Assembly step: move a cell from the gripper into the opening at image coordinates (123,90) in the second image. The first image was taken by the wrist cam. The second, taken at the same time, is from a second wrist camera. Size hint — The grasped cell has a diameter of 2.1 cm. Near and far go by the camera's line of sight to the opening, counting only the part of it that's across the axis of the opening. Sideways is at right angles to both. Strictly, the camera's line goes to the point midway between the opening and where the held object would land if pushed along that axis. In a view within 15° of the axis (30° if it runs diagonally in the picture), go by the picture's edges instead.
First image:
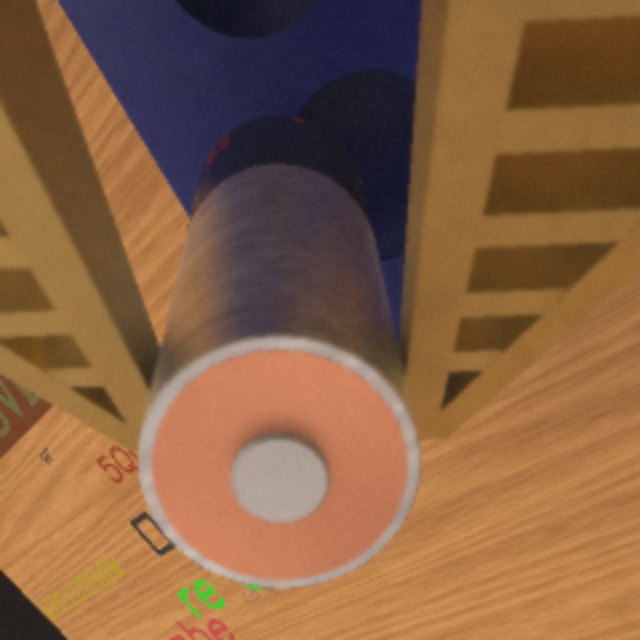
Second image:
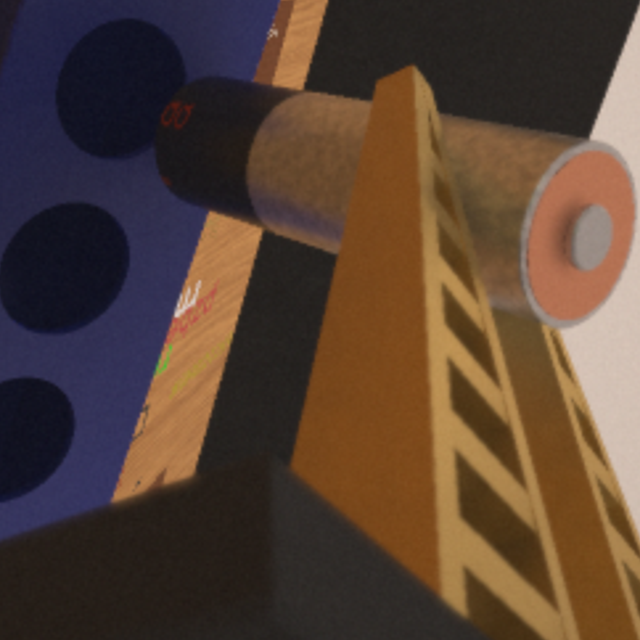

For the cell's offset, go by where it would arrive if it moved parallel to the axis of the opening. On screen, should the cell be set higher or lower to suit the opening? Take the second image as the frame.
higher
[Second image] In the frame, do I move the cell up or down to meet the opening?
up
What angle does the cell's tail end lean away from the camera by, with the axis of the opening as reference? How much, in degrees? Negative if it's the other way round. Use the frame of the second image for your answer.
1
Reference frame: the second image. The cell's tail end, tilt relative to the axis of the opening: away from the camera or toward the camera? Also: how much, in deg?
away, 1°
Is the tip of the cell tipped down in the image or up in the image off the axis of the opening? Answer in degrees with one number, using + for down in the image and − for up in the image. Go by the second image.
8
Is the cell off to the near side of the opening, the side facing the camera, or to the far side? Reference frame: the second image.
far
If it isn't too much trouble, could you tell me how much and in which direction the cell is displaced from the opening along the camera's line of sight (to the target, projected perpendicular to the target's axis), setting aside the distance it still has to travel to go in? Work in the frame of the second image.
11.9 mm away from the camera
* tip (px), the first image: (280, 206)
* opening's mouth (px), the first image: (370, 169)
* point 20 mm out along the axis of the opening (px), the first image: (376, 188)
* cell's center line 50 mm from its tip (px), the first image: (280, 365)
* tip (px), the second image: (208, 141)
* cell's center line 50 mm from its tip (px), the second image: (445, 201)
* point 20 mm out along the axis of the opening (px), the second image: (185, 122)
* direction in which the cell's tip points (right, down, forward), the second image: [-0.61, -0.17, 0.77]
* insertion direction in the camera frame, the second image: [-0.54, -0.29, 0.79]
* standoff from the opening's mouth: 10.6 mm
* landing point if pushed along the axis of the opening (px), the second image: (176, 123)
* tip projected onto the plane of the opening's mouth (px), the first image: (284, 195)
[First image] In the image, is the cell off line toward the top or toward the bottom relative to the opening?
Toward the bottom
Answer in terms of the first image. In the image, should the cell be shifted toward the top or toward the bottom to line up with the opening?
Toward the top
